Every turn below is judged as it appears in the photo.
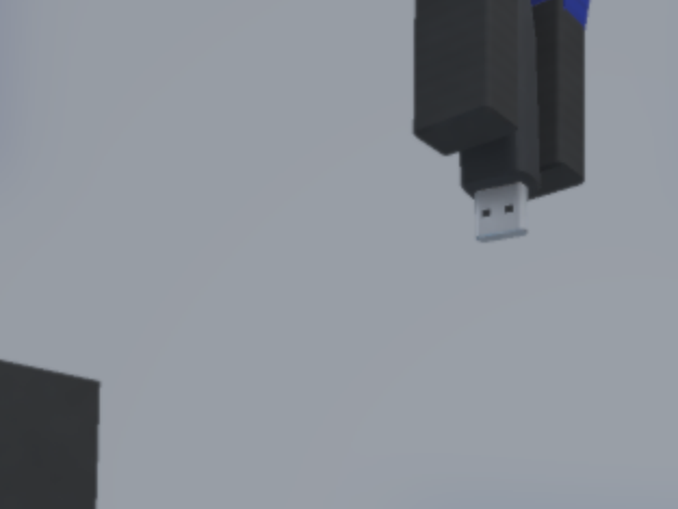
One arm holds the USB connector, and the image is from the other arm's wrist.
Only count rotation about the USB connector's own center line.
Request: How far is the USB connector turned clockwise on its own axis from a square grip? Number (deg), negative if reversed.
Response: 11.4
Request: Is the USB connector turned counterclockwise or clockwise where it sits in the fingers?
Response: Clockwise
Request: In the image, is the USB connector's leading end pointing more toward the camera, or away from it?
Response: Toward
